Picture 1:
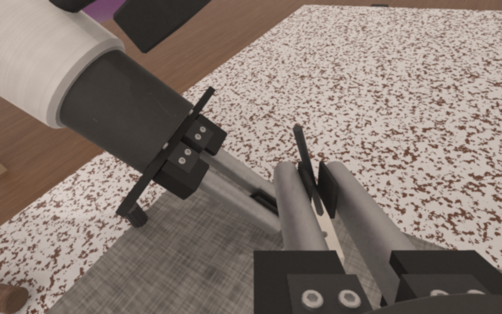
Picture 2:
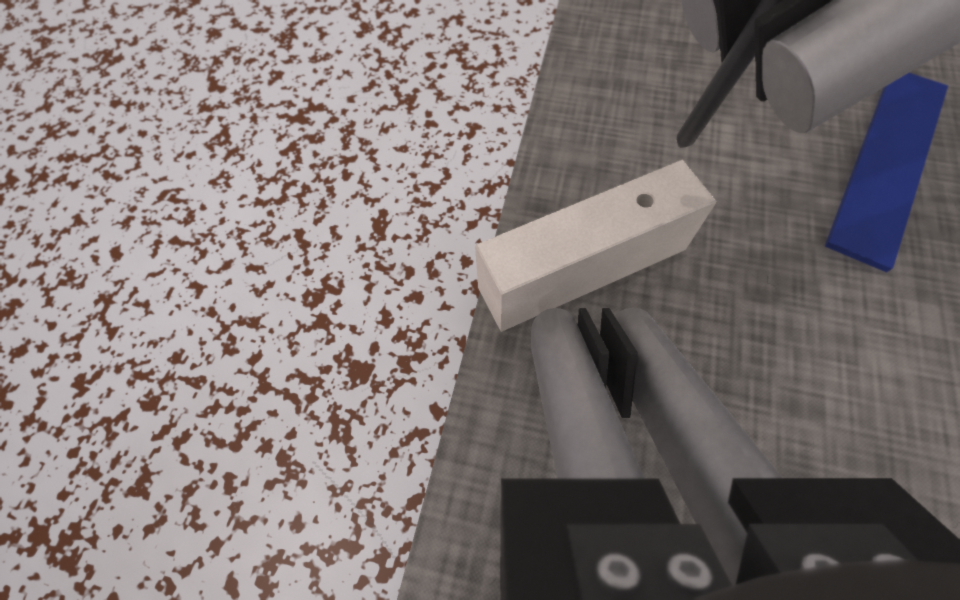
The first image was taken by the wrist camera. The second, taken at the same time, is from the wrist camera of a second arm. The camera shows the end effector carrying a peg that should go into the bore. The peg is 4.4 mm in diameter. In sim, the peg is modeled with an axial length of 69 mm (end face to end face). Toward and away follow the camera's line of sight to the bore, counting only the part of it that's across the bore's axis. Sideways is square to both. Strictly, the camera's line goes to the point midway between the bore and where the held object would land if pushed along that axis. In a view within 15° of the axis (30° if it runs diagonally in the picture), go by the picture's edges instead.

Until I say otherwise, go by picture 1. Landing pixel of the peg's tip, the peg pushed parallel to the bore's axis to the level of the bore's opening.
x=319, y=235
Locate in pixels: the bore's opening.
x=323, y=234
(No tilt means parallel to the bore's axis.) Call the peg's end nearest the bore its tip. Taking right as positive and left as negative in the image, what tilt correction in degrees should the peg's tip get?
-10°
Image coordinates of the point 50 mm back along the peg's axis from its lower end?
x=305, y=157
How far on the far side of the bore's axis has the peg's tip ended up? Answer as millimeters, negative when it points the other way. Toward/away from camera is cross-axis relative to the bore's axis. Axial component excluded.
-1.5
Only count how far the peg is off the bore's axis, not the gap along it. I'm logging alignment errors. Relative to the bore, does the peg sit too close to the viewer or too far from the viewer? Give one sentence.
It sits too close to the viewer.
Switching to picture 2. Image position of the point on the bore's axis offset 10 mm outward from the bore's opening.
x=655, y=177
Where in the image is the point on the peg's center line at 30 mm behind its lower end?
x=741, y=54
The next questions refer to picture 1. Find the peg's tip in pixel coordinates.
x=320, y=214
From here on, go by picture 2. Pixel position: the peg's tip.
x=681, y=144
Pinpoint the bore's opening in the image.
x=645, y=199
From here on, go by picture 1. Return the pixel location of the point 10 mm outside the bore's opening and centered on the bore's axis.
x=324, y=226
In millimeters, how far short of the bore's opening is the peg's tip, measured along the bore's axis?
25.5 mm
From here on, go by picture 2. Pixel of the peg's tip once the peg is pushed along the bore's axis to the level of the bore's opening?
x=652, y=206
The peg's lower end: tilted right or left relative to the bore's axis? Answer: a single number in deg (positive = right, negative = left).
-5
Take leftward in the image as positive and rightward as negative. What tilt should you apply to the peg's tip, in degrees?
-5°
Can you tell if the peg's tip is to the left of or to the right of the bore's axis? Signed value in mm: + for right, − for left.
2.7
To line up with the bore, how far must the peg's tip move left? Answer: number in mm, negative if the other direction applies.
2.7
